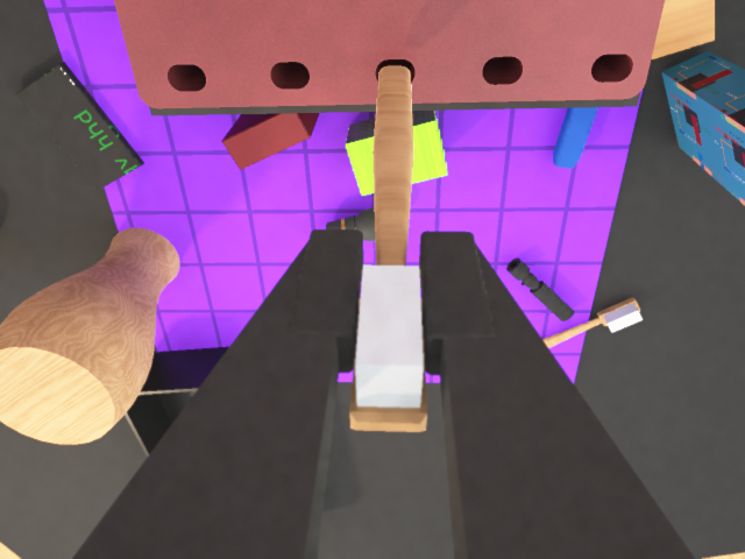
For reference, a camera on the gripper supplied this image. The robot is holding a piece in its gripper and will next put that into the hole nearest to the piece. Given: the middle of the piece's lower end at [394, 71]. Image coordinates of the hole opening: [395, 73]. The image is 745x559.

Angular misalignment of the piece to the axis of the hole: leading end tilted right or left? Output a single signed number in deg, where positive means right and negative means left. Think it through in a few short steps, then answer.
Leading end at [394, 71]
50 mm back along its center line: [393, 140]
If it were straight, that would be at [393, 120]
The difference has a component of 0.7 px right
At about 3.86 px/mm, that's 0.7 / 3.86 = 0.2 mm
Its tail end leans asin(0.2 / 50) = 0° that way
=> 0

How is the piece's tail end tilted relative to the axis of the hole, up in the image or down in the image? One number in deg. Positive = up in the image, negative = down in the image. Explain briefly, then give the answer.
Leading end at [394, 71]
50 mm back along its center line: [393, 140]
If it were straight, that would be at [393, 120]
The difference has a component of 20.3 px down in the image
At about 3.76 px/mm, that's 20.3 / 3.76 = 5.4 mm
Its tail end leans asin(5.4 / 50) = 6° that way, so its leading end points up in the image
=> -6

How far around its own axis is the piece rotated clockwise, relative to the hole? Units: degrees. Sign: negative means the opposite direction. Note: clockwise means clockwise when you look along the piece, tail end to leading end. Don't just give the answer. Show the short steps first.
Across its leading end, its midline runs from [385, 71] to [404, 71]
Matched to the hole, that would run from [385, 71] to [404, 70]
So it's rolled about 2° clockwise
=> 2

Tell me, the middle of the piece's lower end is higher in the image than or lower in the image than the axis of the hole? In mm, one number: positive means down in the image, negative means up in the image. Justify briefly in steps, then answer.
Leading end at [394, 71], hole at [395, 73]
Gap along the axis ≈ 4.7 mm
Pushed straight in, it lands at [394, 67]
Its miss has a component of 5.8 px up in the image
Scale that way ≈ 3.07 px/mm
Offset = 5.8 / 3.07 = 1.9 mm
=> -1.9
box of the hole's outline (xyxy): [375, 59, 414, 87]
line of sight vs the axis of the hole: 14°
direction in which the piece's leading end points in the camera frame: [0.04, -0.65, 0.76]
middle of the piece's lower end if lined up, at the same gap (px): [395, 77]
